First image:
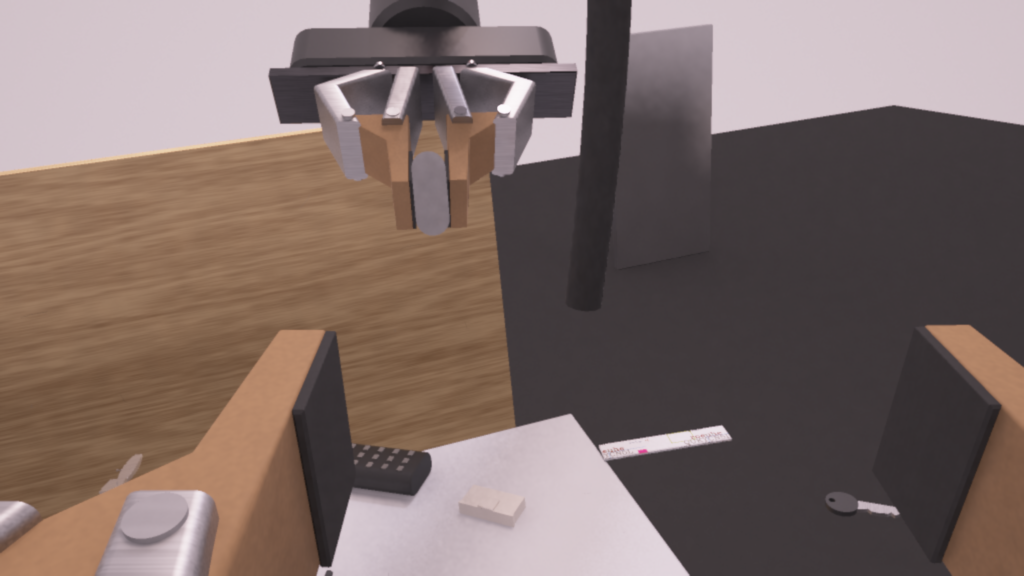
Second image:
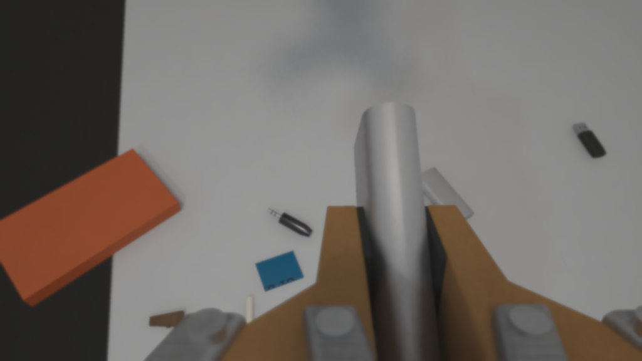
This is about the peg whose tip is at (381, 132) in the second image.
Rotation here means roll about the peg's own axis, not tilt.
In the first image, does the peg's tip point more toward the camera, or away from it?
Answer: toward
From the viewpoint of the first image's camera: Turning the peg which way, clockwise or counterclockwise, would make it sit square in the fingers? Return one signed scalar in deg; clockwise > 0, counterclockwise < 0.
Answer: +2.3
